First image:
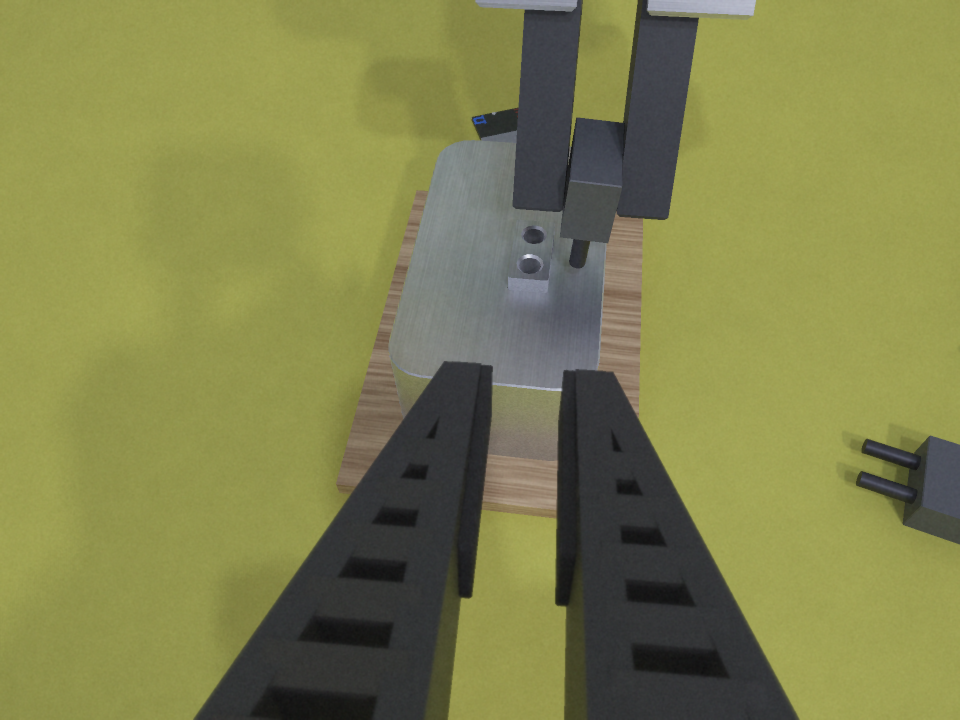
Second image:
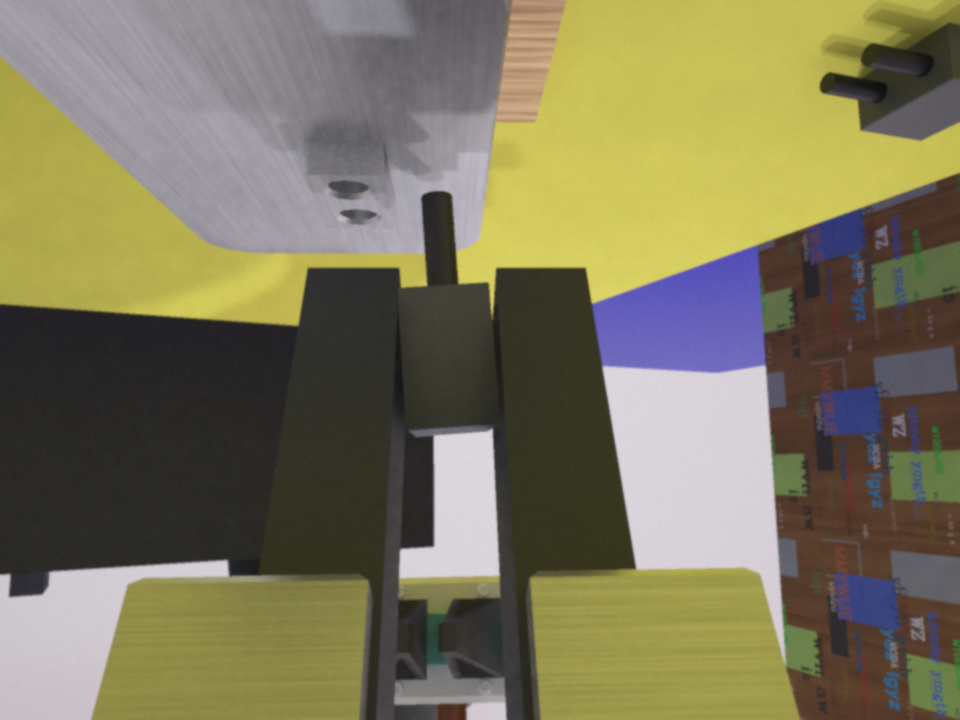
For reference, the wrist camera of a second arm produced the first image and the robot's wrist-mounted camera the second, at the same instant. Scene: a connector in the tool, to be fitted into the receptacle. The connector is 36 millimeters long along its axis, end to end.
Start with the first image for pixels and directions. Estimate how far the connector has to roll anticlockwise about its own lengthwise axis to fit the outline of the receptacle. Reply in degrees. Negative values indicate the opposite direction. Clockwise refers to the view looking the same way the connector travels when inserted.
0
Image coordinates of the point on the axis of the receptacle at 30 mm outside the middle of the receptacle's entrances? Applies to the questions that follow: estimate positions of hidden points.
x=535, y=169
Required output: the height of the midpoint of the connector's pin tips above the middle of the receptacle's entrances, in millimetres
1.3
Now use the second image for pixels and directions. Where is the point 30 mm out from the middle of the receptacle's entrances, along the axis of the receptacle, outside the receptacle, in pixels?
x=351, y=388
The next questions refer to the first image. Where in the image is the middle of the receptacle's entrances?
x=532, y=249
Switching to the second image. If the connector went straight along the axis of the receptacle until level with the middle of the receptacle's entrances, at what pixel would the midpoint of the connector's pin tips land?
x=437, y=202
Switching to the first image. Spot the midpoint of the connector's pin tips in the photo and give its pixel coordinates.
x=578, y=247
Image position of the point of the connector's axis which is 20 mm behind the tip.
x=589, y=196
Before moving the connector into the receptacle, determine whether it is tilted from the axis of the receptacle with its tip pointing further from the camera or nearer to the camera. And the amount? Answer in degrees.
0°
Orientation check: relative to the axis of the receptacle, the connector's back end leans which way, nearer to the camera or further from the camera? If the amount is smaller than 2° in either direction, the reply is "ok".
ok
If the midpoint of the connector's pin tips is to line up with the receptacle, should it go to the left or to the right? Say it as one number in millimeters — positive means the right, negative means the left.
-13.6
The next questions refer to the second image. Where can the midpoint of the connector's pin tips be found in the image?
x=437, y=210
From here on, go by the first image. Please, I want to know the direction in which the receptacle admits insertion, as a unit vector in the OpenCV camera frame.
[0.03, 0.58, 0.81]
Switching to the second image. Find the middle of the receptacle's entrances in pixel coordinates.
x=353, y=204
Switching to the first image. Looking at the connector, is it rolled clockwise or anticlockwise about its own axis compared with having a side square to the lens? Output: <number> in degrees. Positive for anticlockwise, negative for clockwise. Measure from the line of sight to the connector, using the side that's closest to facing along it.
5
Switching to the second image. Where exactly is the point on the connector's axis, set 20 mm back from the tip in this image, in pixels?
x=445, y=332
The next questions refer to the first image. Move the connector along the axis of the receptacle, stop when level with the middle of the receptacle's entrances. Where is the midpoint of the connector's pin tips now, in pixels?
x=578, y=250
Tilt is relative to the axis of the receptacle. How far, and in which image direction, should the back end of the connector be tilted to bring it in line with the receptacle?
4° to the left
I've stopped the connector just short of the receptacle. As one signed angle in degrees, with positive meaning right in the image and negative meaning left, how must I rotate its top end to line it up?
-4°
